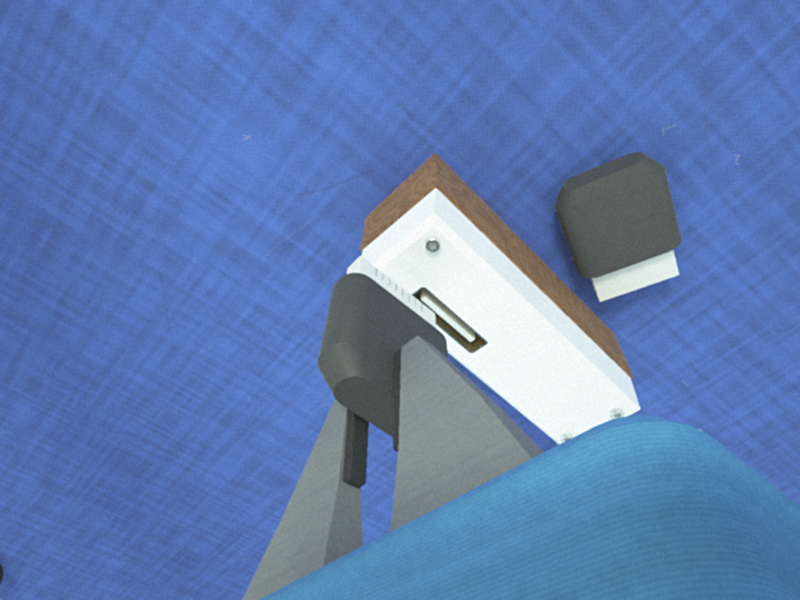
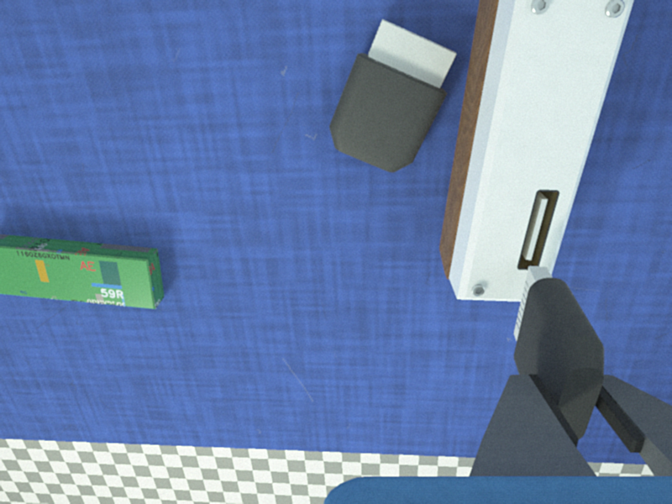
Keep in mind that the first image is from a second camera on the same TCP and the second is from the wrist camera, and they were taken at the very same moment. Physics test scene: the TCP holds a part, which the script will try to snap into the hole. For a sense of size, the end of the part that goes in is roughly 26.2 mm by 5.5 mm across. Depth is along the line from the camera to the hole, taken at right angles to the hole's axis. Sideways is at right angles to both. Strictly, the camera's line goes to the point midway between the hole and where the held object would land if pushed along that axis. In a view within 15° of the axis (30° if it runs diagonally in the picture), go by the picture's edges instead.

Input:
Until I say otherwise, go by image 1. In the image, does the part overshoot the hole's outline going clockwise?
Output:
No.
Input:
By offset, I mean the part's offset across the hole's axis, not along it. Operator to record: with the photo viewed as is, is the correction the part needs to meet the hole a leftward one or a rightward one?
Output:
Rightward
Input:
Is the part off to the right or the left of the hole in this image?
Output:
The left
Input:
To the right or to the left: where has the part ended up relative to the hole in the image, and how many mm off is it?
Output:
To the left, 15.9 mm
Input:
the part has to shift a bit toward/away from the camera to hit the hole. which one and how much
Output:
away, 14.2 mm
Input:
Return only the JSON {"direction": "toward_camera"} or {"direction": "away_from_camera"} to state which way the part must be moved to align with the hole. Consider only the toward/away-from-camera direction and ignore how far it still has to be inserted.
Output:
{"direction": "away_from_camera"}
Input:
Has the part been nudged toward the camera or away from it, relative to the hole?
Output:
Toward it
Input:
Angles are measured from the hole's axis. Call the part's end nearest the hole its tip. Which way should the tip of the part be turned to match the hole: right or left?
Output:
Right
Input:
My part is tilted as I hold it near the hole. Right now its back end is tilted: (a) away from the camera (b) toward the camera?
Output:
b
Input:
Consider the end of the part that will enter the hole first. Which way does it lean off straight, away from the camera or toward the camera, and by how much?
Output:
Away from the camera, 4°
